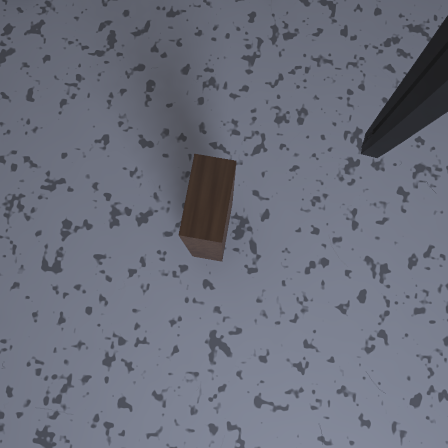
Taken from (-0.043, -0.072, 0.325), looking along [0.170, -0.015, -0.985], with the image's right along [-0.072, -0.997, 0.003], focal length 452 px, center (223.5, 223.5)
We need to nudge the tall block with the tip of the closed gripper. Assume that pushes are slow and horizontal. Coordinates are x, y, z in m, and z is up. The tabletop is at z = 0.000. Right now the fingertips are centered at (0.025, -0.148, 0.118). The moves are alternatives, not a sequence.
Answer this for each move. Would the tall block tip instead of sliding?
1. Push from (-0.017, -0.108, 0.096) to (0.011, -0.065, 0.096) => Yes
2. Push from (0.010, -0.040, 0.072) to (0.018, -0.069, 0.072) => Yes
